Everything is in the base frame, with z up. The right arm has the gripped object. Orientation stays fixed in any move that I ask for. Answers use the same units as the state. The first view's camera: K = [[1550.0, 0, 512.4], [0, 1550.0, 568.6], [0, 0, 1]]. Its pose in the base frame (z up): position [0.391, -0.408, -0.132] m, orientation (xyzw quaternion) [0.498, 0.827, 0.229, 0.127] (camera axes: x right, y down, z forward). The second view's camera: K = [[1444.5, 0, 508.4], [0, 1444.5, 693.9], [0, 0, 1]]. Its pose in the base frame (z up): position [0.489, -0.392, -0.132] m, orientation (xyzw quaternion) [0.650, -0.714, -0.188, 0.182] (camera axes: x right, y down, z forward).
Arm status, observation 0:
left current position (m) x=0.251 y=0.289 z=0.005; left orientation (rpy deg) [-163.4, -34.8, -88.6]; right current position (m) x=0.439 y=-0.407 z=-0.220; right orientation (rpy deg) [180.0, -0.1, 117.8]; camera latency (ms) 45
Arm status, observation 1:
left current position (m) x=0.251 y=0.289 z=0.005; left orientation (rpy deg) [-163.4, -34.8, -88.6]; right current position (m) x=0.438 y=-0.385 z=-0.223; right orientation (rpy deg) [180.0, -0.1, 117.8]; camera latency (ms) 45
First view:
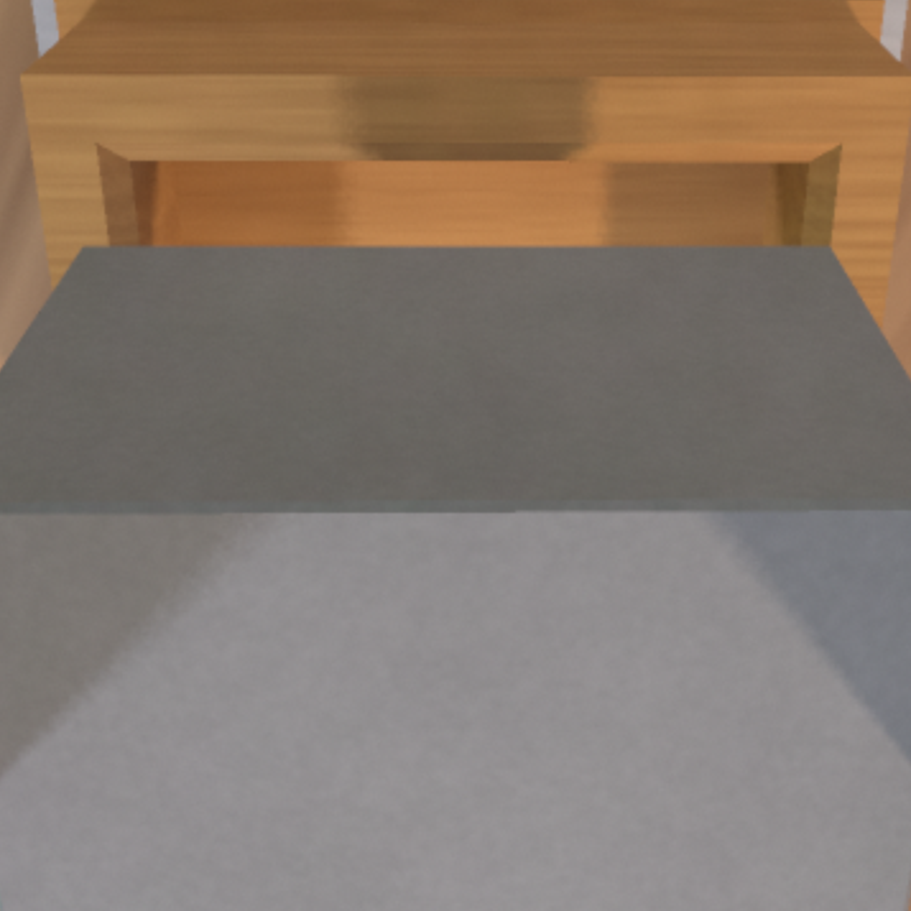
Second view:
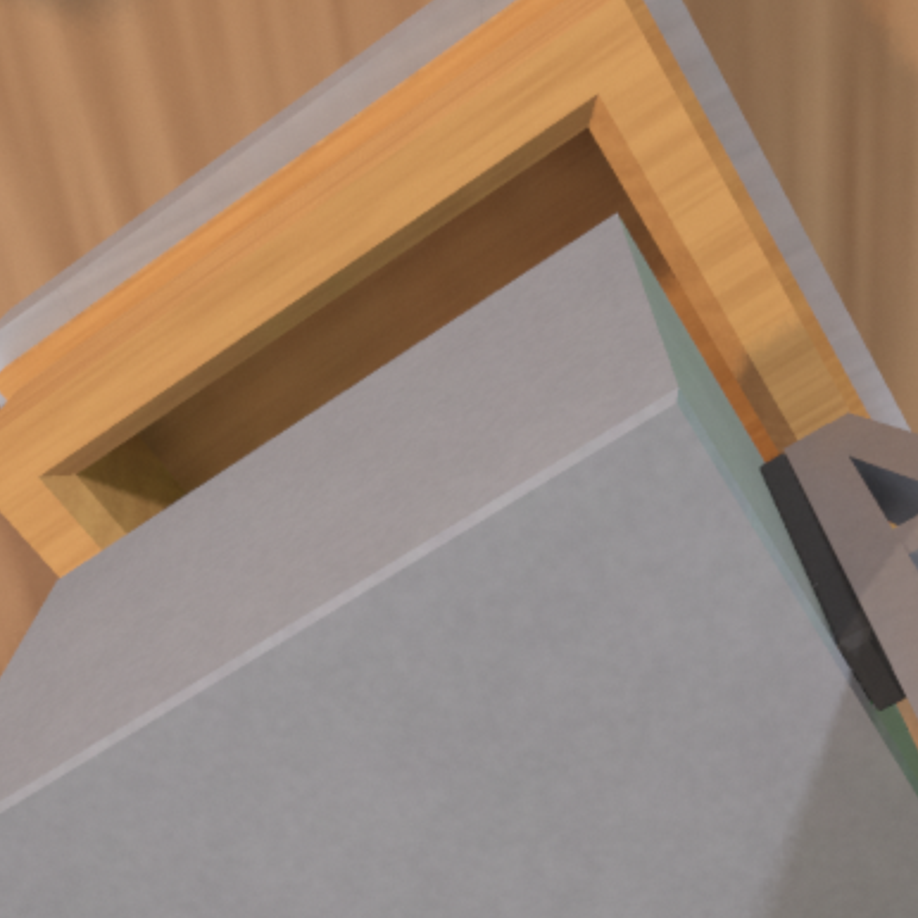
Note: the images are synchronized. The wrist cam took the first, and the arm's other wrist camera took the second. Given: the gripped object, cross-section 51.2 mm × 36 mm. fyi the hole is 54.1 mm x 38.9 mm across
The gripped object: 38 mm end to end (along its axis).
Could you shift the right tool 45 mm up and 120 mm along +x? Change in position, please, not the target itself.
x=0.120 y=0.000 z=0.045
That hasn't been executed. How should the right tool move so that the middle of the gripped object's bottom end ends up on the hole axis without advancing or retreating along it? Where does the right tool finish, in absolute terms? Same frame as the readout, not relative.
x=0.439 y=-0.384 z=-0.223
